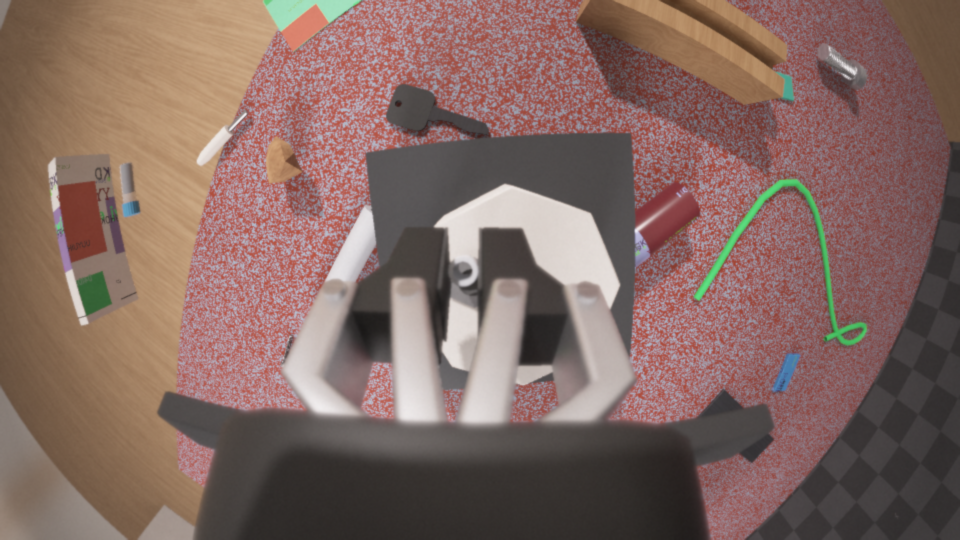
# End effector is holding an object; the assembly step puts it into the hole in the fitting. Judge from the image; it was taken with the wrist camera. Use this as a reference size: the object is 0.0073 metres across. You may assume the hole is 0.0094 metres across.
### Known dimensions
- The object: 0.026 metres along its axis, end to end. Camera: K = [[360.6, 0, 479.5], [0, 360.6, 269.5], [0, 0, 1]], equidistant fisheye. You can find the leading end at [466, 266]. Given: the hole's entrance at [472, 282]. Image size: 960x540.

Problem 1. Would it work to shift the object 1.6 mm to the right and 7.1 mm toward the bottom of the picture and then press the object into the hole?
No. Tilt the object's back end 11.7° toward the bottom of the picture, pivoting on its leading end. Then make that move, and slide it straight in.
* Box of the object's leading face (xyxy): [454, 255, 478, 278]
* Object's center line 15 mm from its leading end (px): [464, 269]
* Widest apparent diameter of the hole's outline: 28 px
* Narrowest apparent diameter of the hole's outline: 27 px
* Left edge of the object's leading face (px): [454, 266]
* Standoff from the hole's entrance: 7.0 mm
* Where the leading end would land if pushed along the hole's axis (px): [467, 261]
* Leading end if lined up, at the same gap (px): [471, 289]
